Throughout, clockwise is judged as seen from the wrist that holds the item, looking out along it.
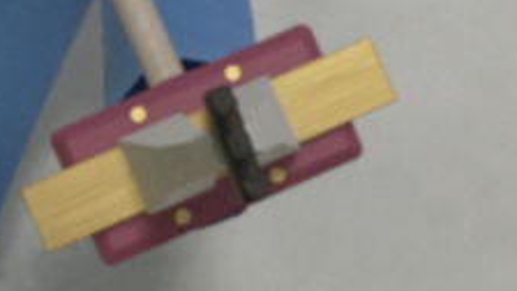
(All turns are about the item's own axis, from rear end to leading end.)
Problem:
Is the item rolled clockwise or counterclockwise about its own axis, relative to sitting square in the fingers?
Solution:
counterclockwise
